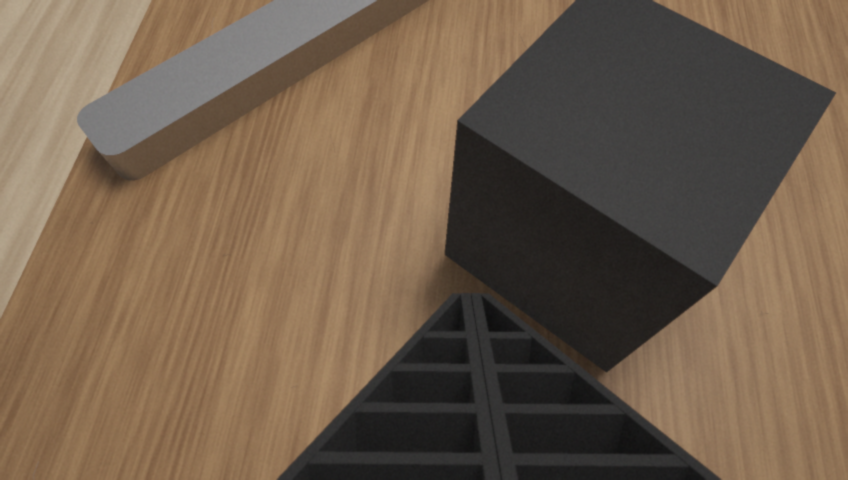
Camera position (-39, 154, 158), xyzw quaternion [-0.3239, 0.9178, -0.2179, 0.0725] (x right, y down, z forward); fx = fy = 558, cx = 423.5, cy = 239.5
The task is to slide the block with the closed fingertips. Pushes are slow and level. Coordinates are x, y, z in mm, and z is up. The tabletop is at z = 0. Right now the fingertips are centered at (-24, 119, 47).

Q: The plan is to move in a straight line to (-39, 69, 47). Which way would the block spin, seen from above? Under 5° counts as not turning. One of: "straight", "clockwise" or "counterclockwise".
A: counterclockwise

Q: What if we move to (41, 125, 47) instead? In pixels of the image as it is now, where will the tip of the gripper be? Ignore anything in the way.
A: (236, 173)

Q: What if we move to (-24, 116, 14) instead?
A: (464, 353)
